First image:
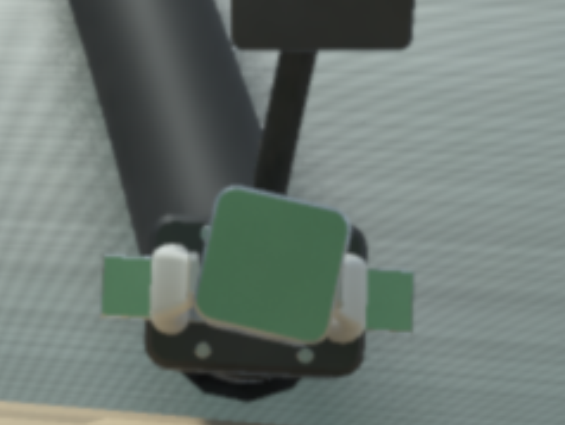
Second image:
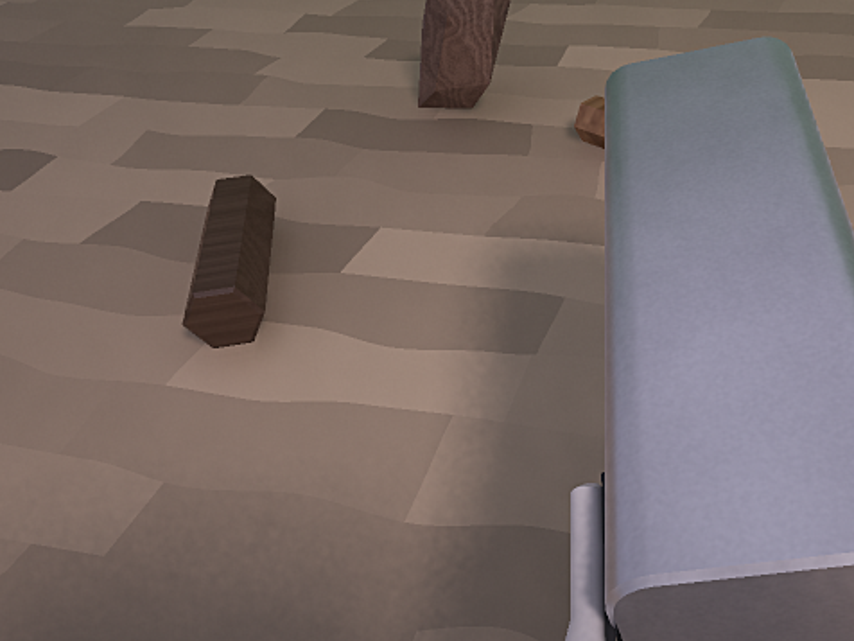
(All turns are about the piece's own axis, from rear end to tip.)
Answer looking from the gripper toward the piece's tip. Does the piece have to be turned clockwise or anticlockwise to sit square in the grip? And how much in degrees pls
10 degrees clockwise
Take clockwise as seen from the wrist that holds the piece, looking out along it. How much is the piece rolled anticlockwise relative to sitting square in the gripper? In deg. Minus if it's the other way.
+10
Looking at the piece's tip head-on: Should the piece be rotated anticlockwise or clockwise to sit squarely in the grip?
anticlockwise
